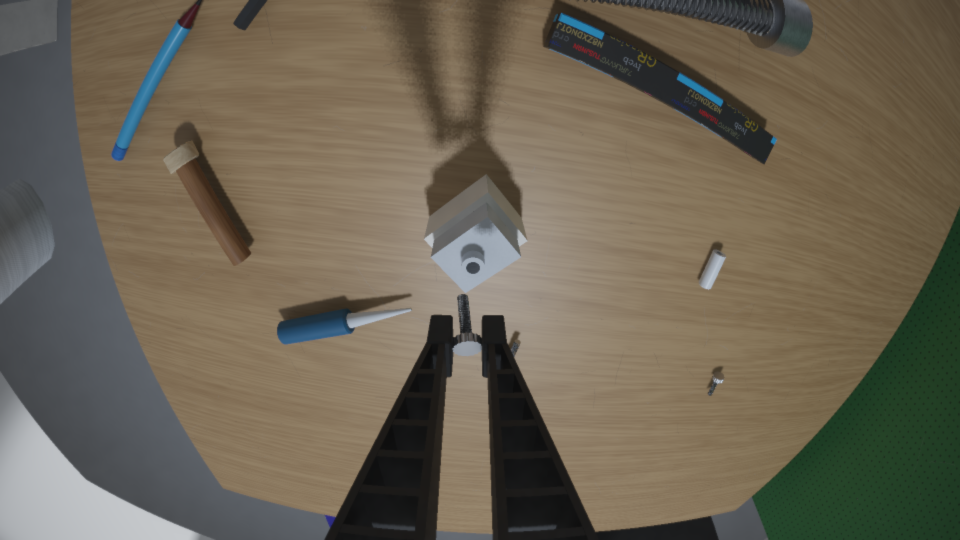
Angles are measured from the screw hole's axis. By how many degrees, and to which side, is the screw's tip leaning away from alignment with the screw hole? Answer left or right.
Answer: 6 degrees, left

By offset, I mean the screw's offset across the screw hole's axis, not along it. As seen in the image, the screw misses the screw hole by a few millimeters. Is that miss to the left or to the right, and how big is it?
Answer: To the left, 4 mm

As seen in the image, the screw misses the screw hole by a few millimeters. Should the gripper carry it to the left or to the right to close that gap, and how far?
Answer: To the right, 4 mm

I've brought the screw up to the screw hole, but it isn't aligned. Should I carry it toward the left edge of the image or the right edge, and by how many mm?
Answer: The right edge, 4 mm

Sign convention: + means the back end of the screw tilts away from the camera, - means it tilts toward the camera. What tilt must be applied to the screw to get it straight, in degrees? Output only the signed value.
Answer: -17

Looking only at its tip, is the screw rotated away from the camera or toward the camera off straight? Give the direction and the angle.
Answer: Toward the camera, 17°

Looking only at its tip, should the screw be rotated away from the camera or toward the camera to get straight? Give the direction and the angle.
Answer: Away from the camera, 17°
